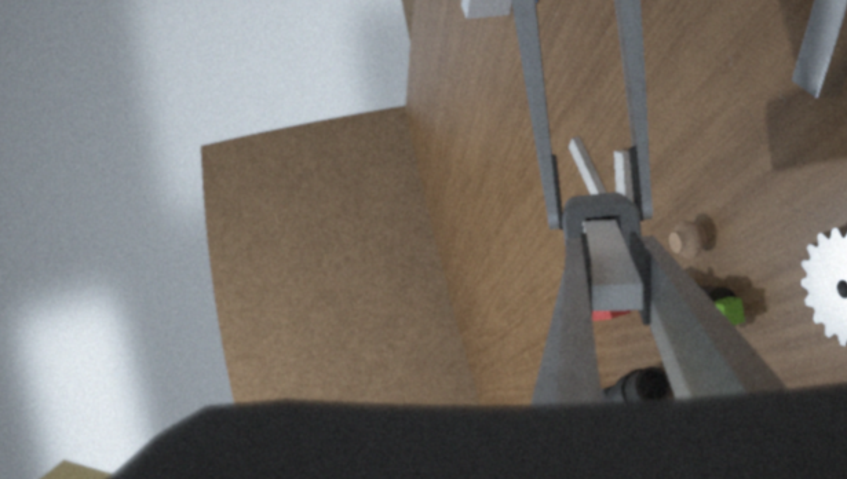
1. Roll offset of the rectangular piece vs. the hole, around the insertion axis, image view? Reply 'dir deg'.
cw 4

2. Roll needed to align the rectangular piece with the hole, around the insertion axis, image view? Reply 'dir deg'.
ccw 4

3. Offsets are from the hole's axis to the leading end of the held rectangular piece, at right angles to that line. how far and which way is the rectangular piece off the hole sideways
2.1 mm left

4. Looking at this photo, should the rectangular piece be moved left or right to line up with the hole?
It should be moved right.

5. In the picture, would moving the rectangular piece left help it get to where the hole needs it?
No

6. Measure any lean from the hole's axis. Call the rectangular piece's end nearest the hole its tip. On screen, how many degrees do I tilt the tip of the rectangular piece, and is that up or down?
4°, down

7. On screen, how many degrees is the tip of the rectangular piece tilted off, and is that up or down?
4°, up

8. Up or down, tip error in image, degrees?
Up 4°
